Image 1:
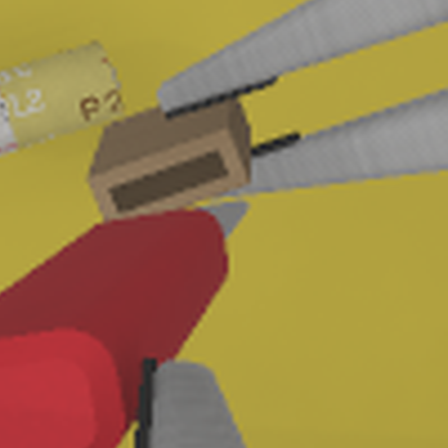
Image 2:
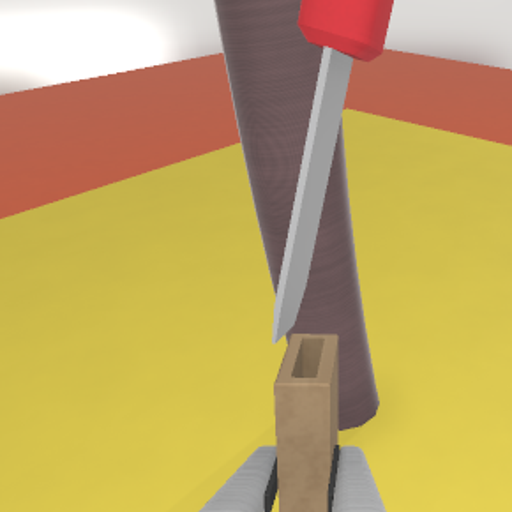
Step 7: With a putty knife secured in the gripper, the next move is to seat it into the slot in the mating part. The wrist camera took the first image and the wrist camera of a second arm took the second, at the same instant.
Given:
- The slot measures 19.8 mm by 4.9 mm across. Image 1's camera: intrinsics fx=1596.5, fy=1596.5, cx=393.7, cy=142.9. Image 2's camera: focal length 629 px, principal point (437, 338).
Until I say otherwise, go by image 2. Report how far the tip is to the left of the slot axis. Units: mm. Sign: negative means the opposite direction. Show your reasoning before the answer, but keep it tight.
Tip at (283, 333), slot at (308, 356)
Gap along the axis ≈ 7.1 mm
Pushed straight in, it lands at (284, 366)
Its miss has a component of 24.5 px to the left
Scale that way ≈ 5.04 px/mm
Offset = 24.5 / 5.04 = 4.9 mm
Final answer: 4.9

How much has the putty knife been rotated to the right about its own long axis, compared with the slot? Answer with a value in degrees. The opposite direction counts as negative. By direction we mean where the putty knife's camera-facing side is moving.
-10

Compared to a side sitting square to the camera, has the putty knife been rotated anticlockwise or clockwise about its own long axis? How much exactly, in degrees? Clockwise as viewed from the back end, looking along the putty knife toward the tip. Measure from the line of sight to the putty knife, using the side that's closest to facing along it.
Clockwise, 14°

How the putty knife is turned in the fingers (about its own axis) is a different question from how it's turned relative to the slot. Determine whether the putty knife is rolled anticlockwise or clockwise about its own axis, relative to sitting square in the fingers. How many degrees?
Anticlockwise, 13°

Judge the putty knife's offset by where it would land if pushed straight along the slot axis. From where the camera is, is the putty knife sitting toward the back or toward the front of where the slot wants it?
front

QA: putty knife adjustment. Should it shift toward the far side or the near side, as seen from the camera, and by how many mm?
Far side, 4.5 mm

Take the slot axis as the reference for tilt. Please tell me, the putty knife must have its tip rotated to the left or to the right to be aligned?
To the right.

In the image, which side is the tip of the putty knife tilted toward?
Left
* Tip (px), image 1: (204, 207)
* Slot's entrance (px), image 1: (168, 182)
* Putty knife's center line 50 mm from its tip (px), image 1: (158, 254)
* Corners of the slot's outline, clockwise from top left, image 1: (107, 188), (218, 149), (229, 175), (118, 214)
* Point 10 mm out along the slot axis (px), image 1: (165, 200)
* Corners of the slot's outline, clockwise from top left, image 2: (302, 338), (324, 338), (316, 377), (290, 377)
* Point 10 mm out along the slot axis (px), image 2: (308, 311)
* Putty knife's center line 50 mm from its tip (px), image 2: (337, 63)
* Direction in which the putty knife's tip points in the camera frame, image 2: [-0.26, 0.91, 0.33]
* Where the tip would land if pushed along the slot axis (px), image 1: (206, 194)
